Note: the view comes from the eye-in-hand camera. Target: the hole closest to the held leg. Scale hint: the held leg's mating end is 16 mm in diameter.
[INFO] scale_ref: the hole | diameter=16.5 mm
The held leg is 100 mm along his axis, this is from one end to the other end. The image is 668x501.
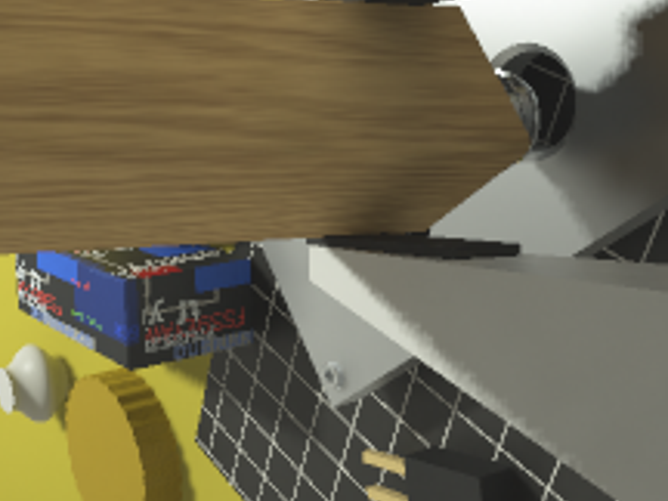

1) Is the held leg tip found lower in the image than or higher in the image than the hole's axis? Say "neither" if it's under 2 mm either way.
Lower
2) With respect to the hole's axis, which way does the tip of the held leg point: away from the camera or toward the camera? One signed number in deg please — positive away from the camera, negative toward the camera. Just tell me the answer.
-1
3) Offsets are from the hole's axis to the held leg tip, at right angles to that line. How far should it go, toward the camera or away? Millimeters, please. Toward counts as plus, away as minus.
-1.0 mm
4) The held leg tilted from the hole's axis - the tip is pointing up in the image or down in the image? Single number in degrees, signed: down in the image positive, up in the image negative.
4
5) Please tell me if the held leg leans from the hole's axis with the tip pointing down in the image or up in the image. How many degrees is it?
Down, 4 degrees
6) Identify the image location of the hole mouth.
(525, 102)
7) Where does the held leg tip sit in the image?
(500, 120)
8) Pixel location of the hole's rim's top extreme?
(520, 52)
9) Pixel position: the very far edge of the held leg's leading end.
(465, 124)
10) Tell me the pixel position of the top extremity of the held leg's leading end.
(498, 74)
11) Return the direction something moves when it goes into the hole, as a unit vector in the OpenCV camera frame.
[0.88, -0.12, 0.47]
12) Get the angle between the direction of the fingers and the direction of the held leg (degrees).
89 degrees
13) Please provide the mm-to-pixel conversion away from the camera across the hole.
5.2
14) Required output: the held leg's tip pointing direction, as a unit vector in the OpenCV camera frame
[0.89, -0.04, 0.46]
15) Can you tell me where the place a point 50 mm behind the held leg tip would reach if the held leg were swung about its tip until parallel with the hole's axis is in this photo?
(240, 151)
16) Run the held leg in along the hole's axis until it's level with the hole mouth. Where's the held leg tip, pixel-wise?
(531, 117)
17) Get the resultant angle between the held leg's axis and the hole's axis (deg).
4 degrees
